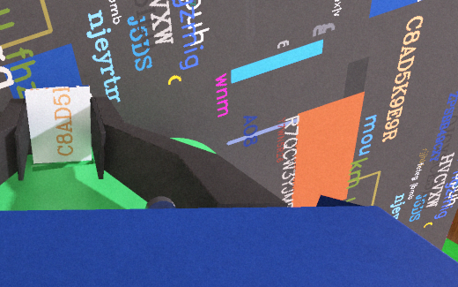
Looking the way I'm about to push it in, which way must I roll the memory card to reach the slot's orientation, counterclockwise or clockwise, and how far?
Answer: Counterclockwise, 9°.
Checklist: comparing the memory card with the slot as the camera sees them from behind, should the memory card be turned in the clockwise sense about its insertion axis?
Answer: No
